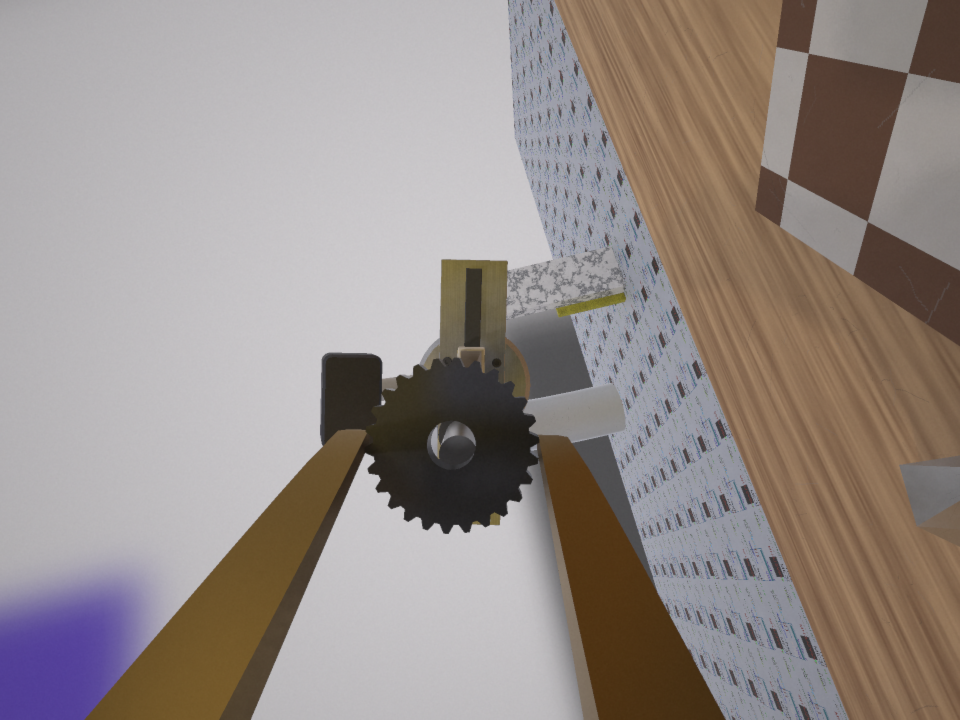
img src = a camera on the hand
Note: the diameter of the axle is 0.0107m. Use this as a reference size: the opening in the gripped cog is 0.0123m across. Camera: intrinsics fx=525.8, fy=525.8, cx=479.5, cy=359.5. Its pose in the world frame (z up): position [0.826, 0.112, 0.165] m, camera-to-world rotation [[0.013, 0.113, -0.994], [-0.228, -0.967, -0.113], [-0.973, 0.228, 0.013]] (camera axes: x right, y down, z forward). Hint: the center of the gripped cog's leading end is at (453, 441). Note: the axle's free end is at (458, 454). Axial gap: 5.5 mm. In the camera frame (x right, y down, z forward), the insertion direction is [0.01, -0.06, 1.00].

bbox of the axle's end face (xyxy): [439, 435, 477, 473]
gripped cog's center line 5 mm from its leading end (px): (452, 443)
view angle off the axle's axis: 14 deg
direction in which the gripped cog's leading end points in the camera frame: [0.03, 0.04, 1.00]
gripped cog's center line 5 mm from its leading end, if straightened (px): (452, 445)
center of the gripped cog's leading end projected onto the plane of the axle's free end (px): (455, 437)

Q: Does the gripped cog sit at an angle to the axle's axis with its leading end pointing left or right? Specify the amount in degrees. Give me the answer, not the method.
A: 2 deg right

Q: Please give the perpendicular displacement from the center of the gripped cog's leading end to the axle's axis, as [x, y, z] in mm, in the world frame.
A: [0.3, -4.9, 0.3]

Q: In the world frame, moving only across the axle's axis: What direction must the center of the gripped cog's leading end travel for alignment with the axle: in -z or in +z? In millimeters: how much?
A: 0.3 mm +z

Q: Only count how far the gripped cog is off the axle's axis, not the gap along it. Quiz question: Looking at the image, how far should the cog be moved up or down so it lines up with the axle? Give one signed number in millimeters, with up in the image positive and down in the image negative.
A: -4.8 mm

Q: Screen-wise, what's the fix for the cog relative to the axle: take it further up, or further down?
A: Take it further down on the screen.

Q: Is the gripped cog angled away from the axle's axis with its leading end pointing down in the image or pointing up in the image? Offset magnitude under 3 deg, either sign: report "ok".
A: down

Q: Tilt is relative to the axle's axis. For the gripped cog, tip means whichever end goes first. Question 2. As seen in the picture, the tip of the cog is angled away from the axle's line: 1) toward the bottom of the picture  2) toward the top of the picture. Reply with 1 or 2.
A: 1

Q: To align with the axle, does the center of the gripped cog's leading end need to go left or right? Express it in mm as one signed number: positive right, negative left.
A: 0.8
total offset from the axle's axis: 4.9 mm
